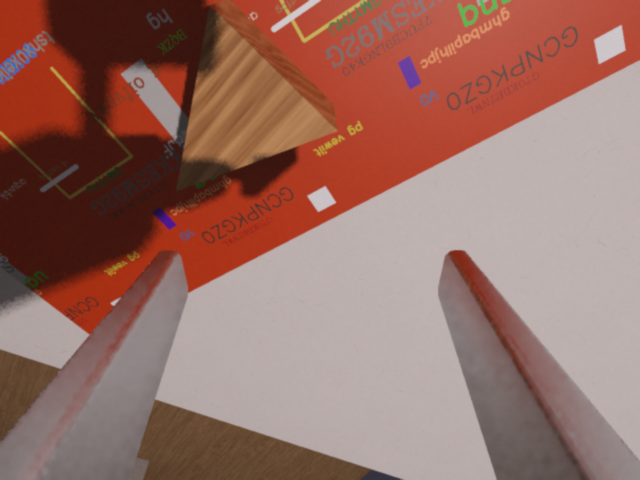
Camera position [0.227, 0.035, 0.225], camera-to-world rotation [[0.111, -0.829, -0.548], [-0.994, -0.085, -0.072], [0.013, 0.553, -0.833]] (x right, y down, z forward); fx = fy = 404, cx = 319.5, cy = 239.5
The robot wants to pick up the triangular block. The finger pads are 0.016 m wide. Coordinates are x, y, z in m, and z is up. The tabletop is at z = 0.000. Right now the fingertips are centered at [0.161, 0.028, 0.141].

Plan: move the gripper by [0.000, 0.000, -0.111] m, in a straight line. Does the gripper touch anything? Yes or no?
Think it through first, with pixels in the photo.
Path of the gripper's tip: [313, 272] to [313, 133]
Height above the table: 0.141 m to 0.030 m
After 0.097 m, a finger hits the triangular block at [237, 130].
Answer: Yes

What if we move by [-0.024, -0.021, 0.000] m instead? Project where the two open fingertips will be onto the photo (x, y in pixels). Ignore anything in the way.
[260, 340] and [486, 339]

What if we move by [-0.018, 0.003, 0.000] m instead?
[178, 320] and [414, 319]
